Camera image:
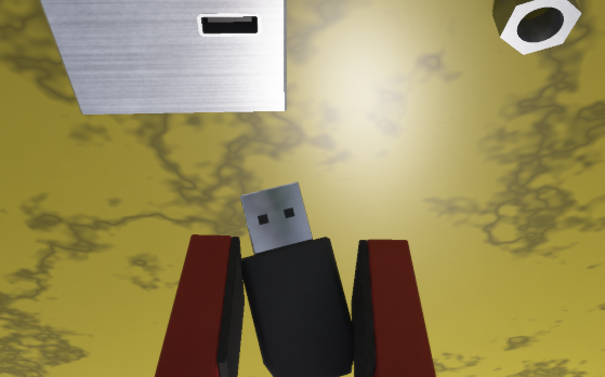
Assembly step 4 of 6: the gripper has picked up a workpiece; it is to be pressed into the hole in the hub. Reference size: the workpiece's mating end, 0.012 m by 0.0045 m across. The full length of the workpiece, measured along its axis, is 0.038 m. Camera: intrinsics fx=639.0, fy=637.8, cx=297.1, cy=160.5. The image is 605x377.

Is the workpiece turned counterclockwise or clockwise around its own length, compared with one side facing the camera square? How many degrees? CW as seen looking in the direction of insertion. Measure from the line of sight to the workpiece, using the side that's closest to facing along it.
clockwise, 4 degrees
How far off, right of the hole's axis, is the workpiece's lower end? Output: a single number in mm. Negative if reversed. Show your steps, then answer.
Tip at (268, 189), hole at (229, 25)
Gap along the axis ≈ 35.0 mm
Pushed straight in, it lands at (267, 69)
Its miss has a component of 38.2 px right
Scale that way ≈ 4.42 px/mm
Offset = 38.2 / 4.42 = 8.6 mm
Answer: 8.6
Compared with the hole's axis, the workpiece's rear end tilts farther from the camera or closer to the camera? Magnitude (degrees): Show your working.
If it were straight, the workpiece would be seen about 54° from end-on
It's seen about 84° from end-on
Its rear end leans 84 - 54 = 30° farther from the camera, so its tip points closer to the camera
Answer: farther, 30 degrees
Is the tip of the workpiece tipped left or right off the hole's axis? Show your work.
Tip at (268, 189)
30 mm back along its center line: (306, 337)
If it were straight, that would be at (270, 330)
The difference has a component of 41.0 px right
At about 5.42 px/mm, that's 41.0 / 5.42 = 7.6 mm
Its rear end leans asin(7.6 / 30) = 15° that way, so its tip points left
Answer: left
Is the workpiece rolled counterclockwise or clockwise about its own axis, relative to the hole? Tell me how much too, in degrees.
0 degrees
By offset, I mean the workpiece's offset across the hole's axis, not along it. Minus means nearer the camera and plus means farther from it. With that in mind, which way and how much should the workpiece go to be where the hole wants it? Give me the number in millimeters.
-12.9 mm
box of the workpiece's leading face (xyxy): [239, 181, 298, 197]
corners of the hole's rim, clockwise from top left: (200, 16), (257, 16), (258, 33), (202, 33)
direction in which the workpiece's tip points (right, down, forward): [-0.25, -0.96, 0.14]
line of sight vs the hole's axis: 40 degrees
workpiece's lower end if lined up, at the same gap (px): (224, 148)
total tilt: 32 degrees
